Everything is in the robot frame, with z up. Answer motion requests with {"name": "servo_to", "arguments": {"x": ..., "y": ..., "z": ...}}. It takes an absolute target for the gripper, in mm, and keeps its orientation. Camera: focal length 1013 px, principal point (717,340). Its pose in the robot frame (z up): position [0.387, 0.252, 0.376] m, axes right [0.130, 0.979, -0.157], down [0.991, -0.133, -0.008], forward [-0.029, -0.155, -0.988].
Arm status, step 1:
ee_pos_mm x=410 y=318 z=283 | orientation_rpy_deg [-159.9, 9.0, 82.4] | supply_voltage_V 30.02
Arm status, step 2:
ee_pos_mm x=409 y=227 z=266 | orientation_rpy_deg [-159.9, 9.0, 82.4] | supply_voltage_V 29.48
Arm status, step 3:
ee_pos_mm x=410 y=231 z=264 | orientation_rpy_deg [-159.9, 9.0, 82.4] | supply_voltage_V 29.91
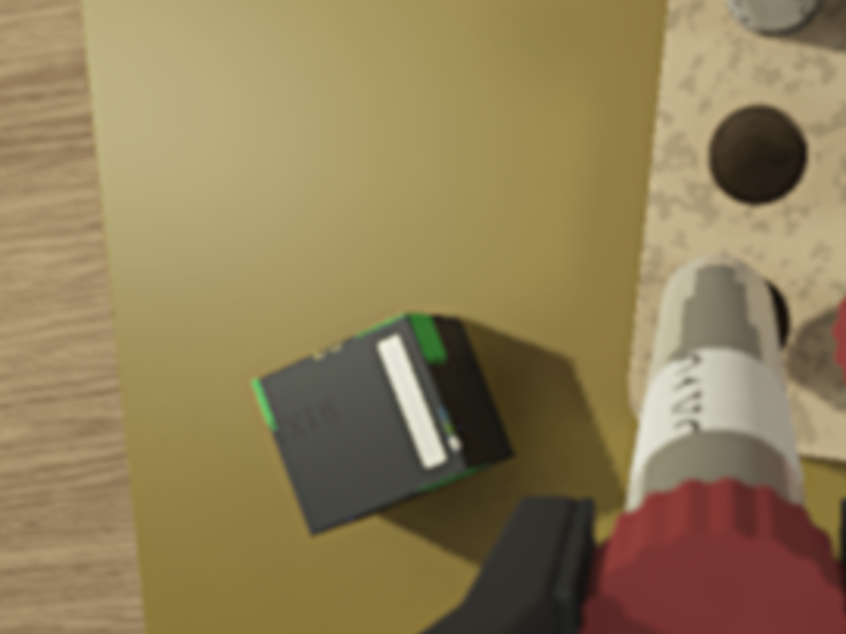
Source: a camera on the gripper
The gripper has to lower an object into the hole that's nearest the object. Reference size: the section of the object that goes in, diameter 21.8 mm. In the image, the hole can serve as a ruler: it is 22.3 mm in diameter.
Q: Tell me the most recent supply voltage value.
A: 29.91 V

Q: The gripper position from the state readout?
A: x=410 y=231 z=264

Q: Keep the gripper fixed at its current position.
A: {"name": "servo_to", "arguments": {"x": 410, "y": 231, "z": 264}}

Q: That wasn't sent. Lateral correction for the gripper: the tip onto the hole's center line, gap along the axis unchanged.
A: {"name": "servo_to", "arguments": {"x": 413, "y": 233, "z": 264}}
